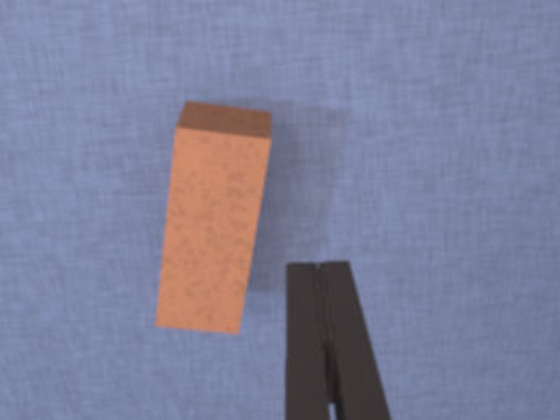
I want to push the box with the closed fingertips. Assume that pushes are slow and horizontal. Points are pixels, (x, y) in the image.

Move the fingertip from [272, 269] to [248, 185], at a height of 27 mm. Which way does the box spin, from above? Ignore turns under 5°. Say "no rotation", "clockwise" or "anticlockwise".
anticlockwise

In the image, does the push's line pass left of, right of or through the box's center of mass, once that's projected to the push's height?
Right of it

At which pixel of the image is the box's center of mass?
[212, 219]
